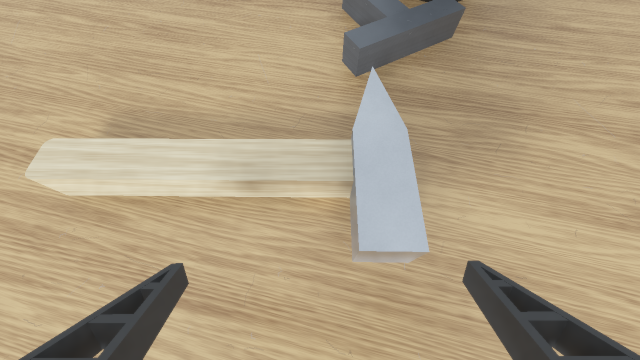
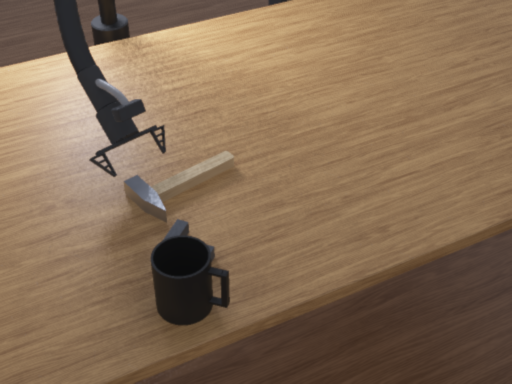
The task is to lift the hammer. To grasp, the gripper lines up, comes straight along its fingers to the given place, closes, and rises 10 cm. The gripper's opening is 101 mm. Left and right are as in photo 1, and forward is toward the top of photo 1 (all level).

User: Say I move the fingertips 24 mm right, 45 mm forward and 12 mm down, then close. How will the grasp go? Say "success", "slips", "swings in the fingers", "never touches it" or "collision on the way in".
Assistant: success
